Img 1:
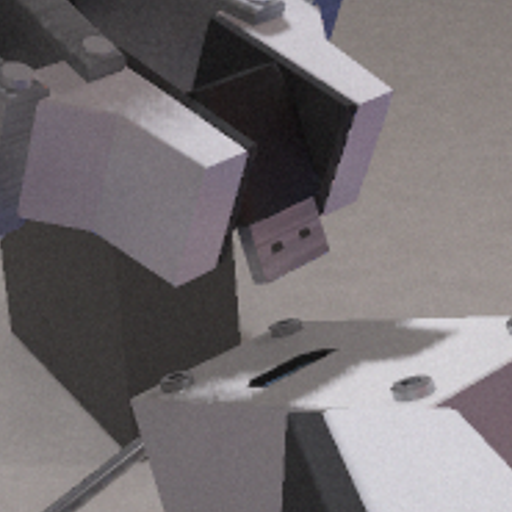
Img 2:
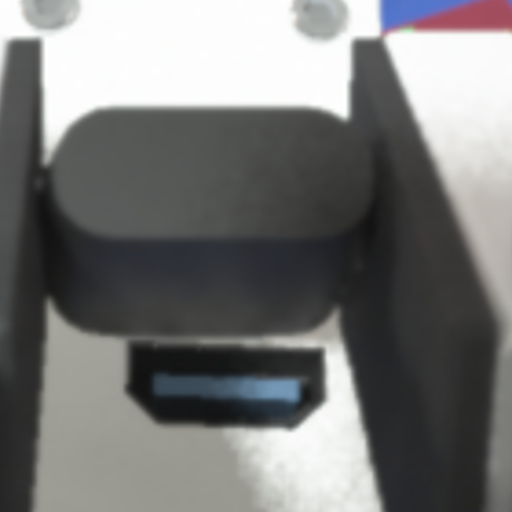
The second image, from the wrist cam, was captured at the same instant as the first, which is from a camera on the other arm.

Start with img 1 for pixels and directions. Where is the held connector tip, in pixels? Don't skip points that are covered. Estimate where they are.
(288, 268)
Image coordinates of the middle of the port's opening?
(288, 368)
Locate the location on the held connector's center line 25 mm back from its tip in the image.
(237, 105)
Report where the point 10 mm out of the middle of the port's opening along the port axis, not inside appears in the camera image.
(269, 303)
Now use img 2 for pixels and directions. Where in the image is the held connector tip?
(186, 307)
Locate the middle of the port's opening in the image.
(226, 385)
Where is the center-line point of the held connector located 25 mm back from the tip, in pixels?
(208, 193)
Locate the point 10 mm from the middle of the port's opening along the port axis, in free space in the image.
(233, 356)
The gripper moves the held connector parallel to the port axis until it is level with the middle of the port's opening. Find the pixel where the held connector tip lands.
(181, 352)
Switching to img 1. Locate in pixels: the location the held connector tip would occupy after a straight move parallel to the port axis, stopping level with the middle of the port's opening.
(315, 359)
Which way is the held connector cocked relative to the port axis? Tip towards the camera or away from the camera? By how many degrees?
Away, 1°
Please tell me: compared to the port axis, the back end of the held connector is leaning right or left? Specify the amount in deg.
Left, 1°
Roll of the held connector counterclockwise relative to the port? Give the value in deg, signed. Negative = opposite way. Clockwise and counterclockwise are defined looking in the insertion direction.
+2
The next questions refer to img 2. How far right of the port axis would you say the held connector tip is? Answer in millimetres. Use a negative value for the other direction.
-3
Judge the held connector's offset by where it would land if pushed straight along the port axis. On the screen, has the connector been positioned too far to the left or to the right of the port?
It has been positioned too far to the left.
